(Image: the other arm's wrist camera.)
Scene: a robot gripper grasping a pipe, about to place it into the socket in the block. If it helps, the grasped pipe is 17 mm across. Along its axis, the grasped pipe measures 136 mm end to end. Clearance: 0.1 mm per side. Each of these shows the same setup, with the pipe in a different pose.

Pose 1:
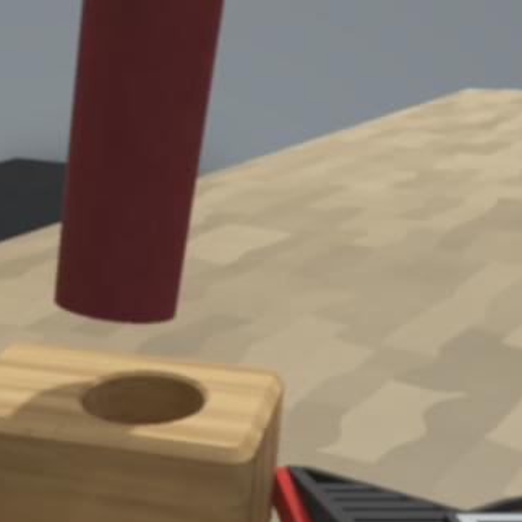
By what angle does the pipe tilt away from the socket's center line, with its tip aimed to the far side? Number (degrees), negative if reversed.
-6
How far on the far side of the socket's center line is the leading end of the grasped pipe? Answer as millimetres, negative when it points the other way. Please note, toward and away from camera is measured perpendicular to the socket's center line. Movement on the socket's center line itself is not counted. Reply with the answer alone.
5.6

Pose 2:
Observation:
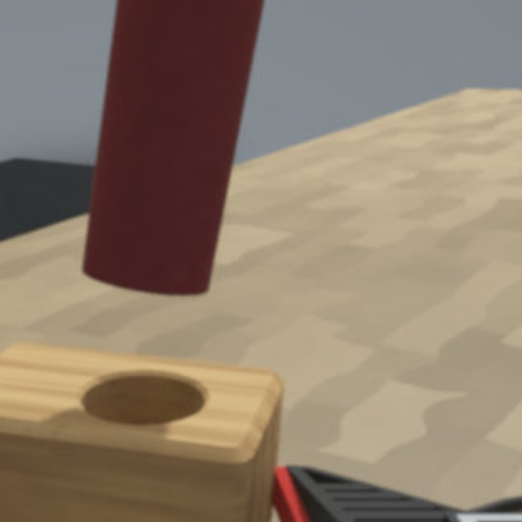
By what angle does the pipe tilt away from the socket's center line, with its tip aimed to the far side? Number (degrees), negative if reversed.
-6
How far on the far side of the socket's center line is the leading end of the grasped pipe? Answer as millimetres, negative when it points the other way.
2.1

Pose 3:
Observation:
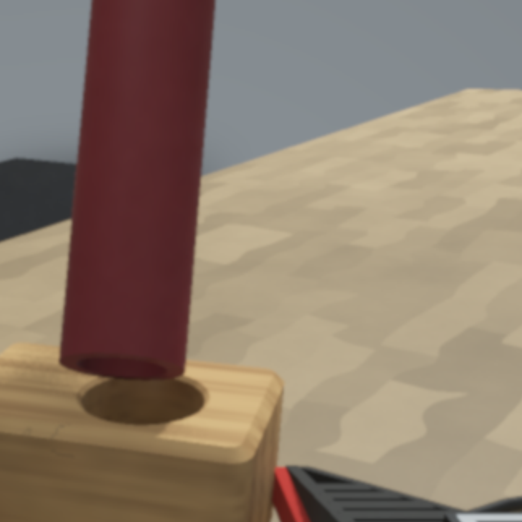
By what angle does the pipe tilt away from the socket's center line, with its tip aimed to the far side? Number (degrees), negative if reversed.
-34
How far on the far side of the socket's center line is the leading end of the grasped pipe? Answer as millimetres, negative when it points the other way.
-2.5

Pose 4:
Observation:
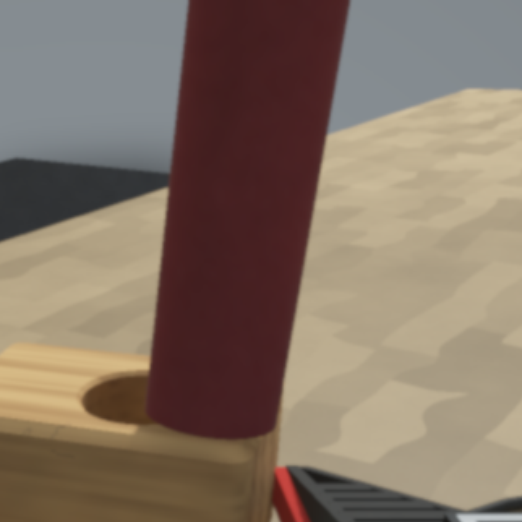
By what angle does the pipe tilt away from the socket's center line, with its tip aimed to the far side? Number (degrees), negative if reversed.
-6
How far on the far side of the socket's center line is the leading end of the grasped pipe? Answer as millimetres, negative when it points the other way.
-8.9

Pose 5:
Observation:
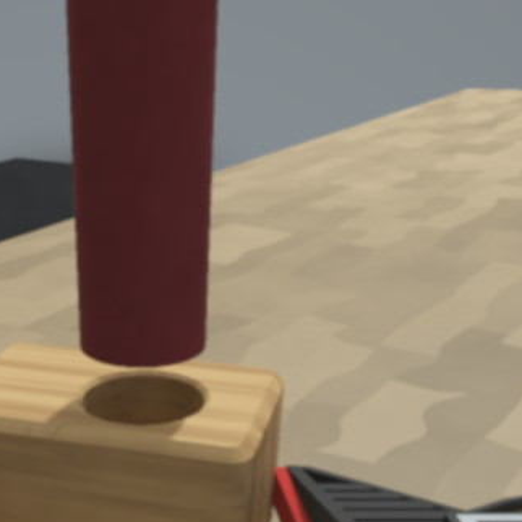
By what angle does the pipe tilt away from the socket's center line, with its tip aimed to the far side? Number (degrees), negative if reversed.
0
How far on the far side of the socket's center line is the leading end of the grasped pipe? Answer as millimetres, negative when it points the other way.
0.0

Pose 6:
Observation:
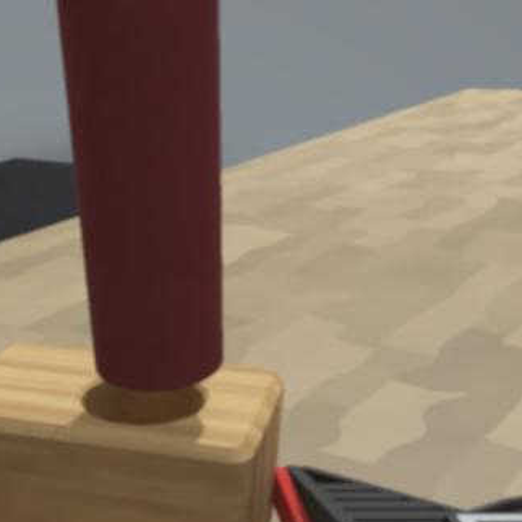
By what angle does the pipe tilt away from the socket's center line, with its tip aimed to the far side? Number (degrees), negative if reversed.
5
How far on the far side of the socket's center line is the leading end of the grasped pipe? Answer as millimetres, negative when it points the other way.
-3.2

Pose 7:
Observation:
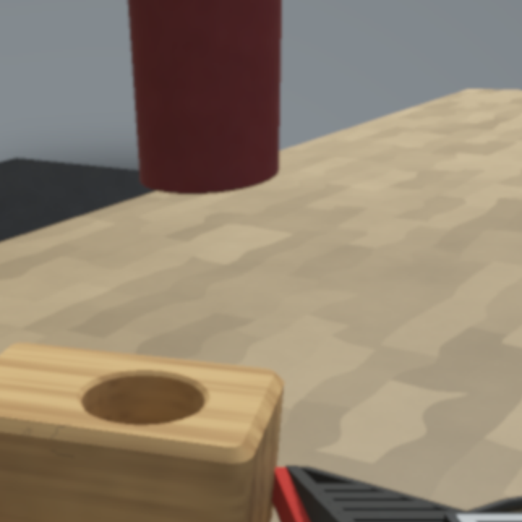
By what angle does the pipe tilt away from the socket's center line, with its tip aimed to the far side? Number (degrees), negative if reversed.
4
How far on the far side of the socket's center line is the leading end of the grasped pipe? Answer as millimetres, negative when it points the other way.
1.4

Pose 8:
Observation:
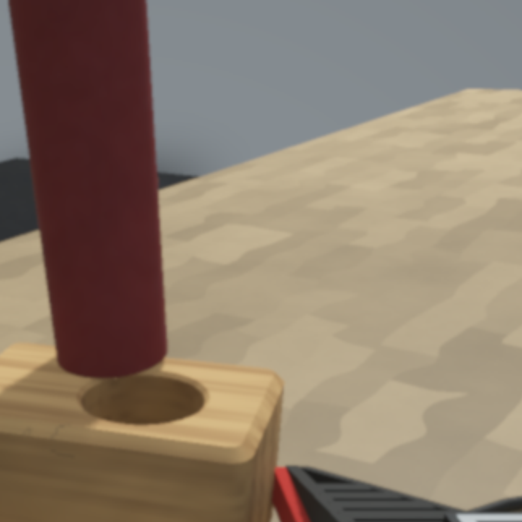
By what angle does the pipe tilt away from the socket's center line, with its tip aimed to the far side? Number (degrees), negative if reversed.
3
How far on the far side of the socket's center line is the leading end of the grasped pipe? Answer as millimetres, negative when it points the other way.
13.7
